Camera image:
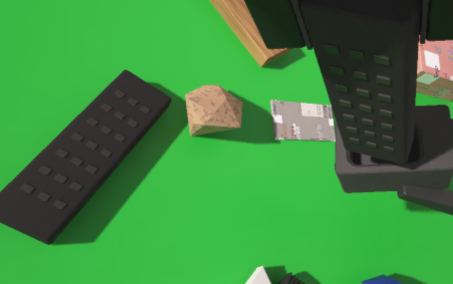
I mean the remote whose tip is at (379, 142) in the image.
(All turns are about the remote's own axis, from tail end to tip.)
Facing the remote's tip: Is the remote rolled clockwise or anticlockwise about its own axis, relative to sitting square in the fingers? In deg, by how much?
Anticlockwise, 18.0°

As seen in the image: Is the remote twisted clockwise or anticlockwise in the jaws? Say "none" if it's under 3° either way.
Clockwise
